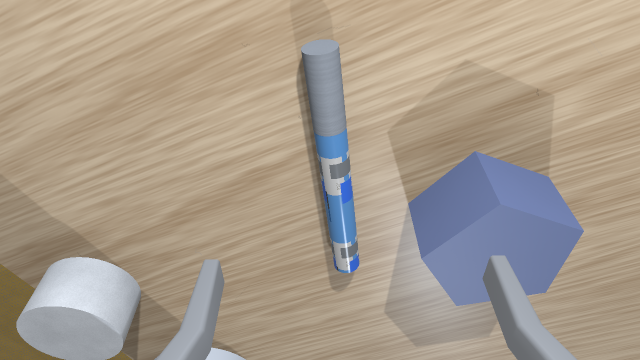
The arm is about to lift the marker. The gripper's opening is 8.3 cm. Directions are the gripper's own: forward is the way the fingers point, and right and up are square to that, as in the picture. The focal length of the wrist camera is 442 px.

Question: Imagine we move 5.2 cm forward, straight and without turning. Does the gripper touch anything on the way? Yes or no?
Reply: No

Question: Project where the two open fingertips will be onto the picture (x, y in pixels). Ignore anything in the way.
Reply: (243, 170) and (447, 167)

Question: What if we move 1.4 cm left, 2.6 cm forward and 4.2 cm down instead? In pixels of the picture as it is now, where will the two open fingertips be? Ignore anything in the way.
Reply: (214, 287) and (411, 284)

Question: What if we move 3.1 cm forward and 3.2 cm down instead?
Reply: (246, 263) and (446, 260)

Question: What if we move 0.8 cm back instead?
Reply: (217, 293) and (494, 289)

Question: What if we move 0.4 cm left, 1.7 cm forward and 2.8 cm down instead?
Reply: (229, 283) and (444, 280)

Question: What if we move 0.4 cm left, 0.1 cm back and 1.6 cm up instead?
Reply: (201, 241) and (487, 237)

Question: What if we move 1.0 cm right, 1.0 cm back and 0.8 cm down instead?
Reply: (253, 313) and (522, 309)

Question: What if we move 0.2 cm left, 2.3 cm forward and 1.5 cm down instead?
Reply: (233, 249) and (453, 246)

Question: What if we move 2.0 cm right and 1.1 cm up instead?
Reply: (282, 246) and (560, 242)
